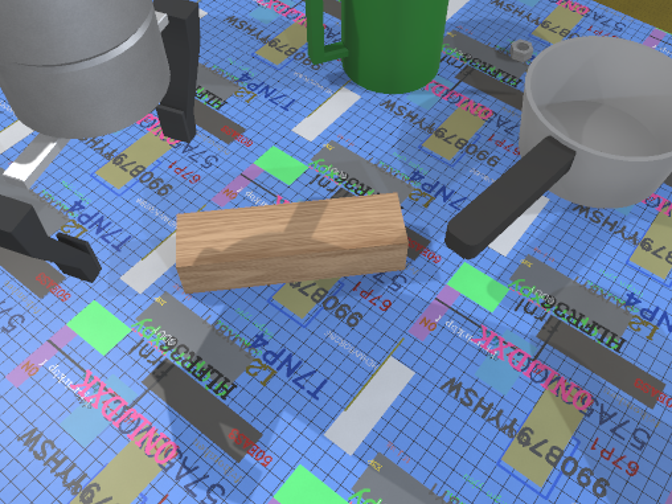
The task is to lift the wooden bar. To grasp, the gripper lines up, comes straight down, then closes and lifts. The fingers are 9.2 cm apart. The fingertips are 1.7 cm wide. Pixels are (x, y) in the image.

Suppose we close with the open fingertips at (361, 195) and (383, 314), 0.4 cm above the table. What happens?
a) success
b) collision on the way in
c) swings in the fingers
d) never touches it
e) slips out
a
